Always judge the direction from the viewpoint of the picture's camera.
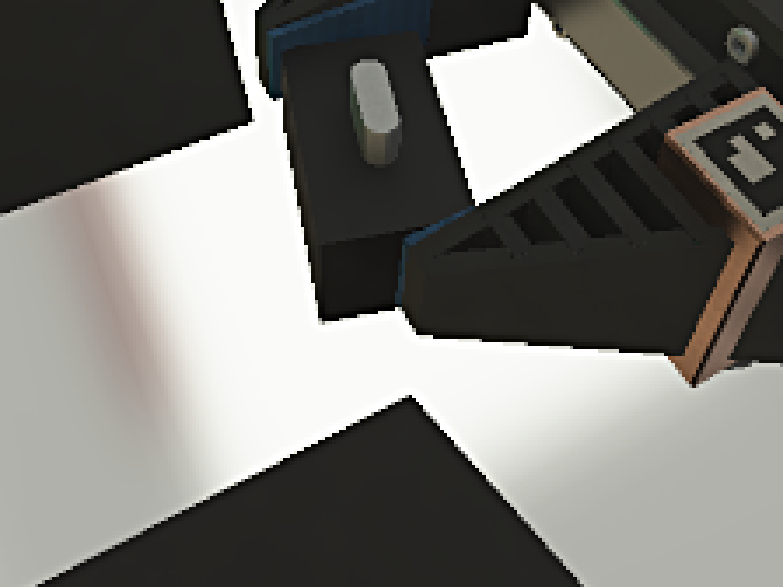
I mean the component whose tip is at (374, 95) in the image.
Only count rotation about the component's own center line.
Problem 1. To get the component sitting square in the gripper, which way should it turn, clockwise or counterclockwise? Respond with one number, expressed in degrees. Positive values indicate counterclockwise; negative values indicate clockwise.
17

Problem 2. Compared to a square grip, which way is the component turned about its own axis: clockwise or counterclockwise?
Clockwise
